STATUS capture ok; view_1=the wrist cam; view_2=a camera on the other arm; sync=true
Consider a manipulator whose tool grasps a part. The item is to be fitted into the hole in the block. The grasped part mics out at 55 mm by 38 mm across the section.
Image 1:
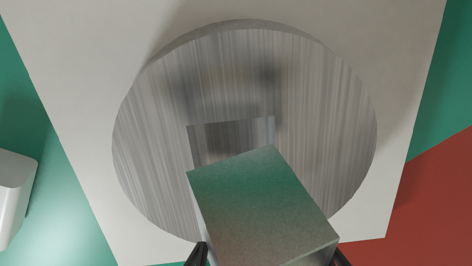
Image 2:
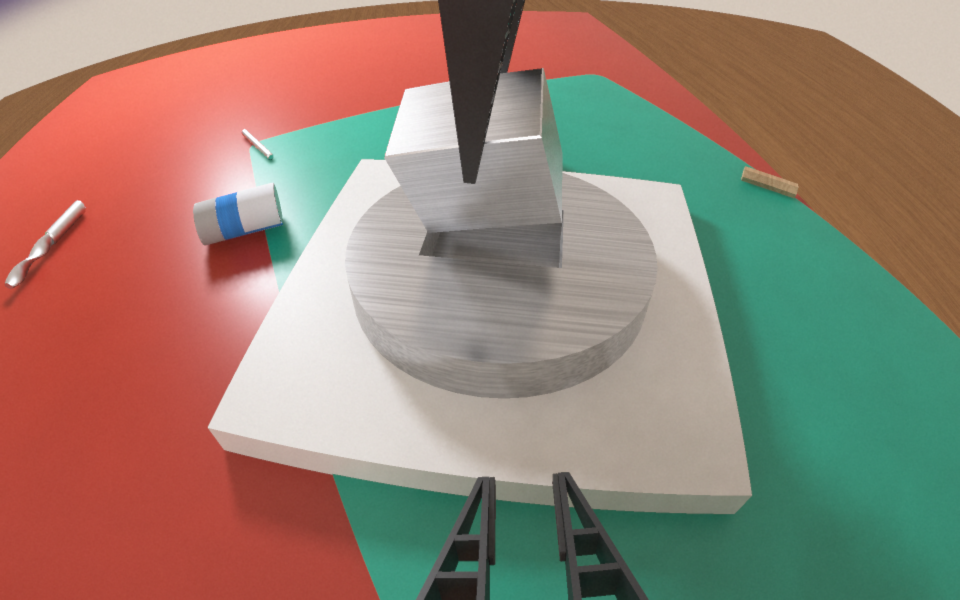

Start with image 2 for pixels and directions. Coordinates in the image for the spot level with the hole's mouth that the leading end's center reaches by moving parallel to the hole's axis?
(496, 227)

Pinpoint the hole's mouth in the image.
(495, 230)

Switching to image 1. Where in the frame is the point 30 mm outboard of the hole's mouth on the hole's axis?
(240, 213)

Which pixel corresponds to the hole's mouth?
(235, 170)

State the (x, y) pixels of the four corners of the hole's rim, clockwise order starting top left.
(185, 125), (274, 115), (276, 206), (203, 214)

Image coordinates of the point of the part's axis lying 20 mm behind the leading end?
(251, 231)

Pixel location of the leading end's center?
(233, 195)

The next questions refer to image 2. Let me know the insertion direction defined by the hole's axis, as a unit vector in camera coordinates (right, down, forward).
[0.00, 0.72, 0.70]

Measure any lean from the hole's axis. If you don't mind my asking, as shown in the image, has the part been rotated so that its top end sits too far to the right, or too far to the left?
Its top end sits 14.4° too far to the left.

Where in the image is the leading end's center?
(497, 192)

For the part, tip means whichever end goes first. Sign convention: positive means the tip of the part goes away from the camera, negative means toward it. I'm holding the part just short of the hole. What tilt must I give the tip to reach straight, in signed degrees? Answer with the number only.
-16.7

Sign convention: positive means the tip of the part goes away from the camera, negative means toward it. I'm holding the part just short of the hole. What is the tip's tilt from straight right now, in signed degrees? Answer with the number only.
16.7

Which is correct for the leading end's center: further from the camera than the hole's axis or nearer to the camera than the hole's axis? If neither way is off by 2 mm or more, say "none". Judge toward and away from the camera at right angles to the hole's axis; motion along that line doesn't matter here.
further

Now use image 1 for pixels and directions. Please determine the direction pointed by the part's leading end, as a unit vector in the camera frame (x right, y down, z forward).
[-0.38, -0.63, 0.67]

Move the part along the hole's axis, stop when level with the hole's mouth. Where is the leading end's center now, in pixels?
(231, 170)
